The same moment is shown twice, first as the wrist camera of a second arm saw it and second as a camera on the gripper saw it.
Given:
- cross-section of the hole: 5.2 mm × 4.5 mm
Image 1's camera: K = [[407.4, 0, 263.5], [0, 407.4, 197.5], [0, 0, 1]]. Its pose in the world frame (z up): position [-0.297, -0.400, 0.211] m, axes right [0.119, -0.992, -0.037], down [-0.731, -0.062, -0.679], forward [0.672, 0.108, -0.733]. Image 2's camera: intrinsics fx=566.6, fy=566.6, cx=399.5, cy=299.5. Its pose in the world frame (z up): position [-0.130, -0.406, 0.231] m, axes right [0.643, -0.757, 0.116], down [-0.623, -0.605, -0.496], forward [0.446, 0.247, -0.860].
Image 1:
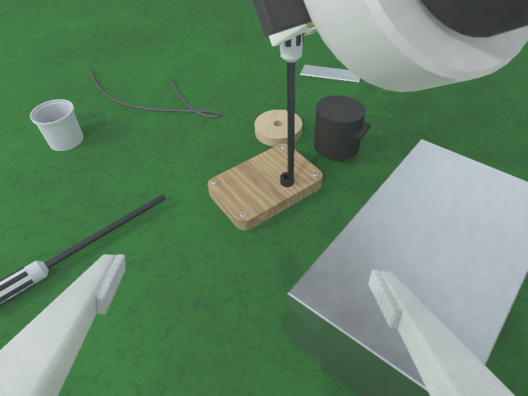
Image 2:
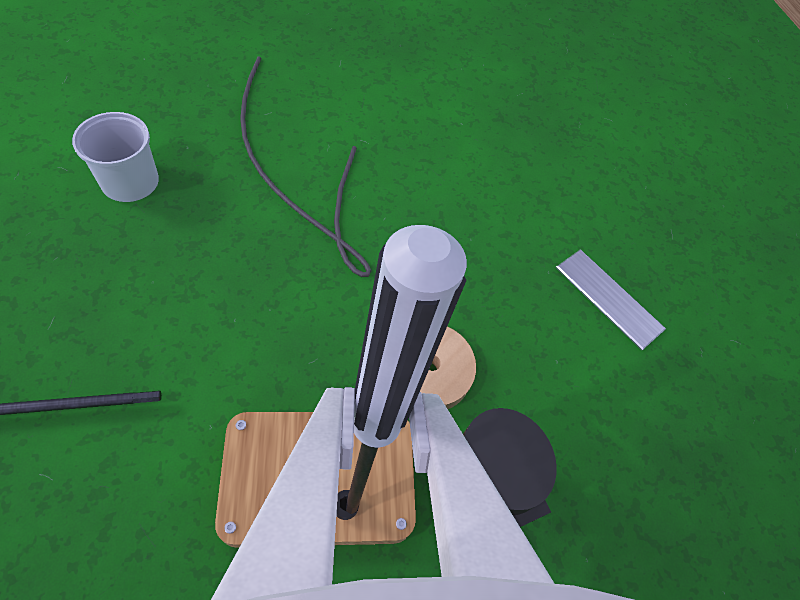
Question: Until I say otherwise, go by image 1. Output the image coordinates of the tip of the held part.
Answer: (290, 176)
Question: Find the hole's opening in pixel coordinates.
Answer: (287, 176)
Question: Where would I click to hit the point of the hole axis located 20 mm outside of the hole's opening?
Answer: (287, 154)
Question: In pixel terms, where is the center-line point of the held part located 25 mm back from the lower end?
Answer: (290, 147)
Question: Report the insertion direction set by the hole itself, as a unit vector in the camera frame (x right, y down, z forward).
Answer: [0.04, 0.68, 0.73]
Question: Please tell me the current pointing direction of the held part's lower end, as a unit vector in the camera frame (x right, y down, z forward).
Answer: [0.04, 0.72, 0.70]
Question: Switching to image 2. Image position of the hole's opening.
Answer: (346, 503)
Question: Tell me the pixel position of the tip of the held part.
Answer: (351, 508)
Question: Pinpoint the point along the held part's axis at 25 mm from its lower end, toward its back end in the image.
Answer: (356, 490)
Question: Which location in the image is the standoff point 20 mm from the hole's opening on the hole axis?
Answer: (348, 492)
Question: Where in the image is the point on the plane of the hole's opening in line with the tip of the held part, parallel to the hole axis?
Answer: (351, 508)
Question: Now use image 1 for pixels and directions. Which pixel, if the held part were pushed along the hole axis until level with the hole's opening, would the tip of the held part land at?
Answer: (290, 176)
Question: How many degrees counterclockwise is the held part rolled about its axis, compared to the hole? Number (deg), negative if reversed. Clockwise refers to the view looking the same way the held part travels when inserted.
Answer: -3
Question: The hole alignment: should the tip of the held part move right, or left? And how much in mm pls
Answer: 2.5 mm left
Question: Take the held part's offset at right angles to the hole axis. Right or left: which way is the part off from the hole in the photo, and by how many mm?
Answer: Right, 2.5 mm
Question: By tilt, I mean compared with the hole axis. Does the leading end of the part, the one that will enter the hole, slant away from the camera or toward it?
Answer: toward
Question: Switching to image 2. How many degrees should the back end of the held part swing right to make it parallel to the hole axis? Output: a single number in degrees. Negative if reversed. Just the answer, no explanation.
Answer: -1
